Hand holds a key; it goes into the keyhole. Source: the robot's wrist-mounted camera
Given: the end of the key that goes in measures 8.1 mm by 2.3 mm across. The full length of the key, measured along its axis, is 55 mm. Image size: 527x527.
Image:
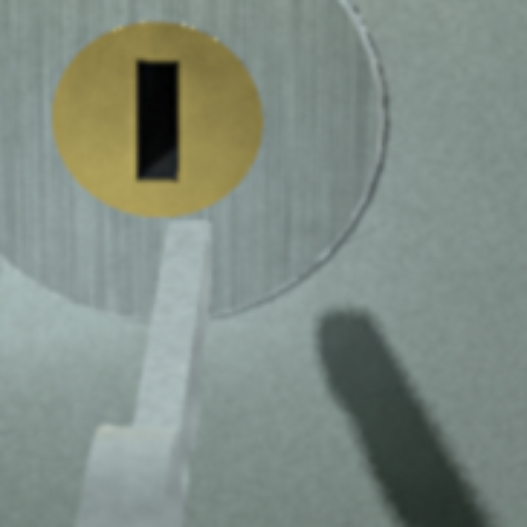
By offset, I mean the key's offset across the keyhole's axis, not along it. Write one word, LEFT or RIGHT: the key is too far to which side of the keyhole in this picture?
RIGHT
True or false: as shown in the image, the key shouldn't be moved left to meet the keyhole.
False
